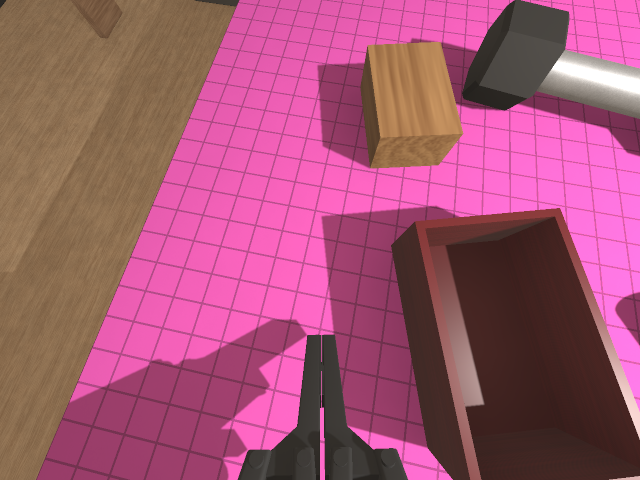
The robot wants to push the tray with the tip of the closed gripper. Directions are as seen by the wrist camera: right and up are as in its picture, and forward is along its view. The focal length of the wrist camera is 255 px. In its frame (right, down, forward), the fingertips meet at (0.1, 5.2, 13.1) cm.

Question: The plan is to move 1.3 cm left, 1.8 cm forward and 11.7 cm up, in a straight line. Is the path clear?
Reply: Yes

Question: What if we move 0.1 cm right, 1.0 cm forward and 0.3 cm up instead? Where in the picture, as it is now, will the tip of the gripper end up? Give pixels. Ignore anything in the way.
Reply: (323, 328)

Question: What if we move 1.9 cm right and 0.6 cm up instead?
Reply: (358, 328)

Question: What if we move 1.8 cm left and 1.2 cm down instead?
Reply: (286, 365)

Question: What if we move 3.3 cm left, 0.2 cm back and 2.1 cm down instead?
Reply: (256, 383)

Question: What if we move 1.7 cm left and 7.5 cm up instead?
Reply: (287, 195)
